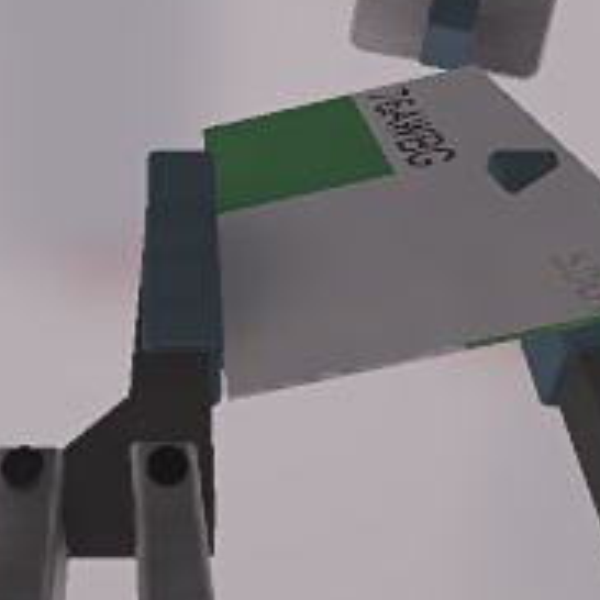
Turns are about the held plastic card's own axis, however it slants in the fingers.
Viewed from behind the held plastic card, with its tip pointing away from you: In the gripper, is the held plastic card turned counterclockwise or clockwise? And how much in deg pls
14.2° counterclockwise
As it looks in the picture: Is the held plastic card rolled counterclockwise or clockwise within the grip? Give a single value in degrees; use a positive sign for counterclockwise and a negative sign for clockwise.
14.2
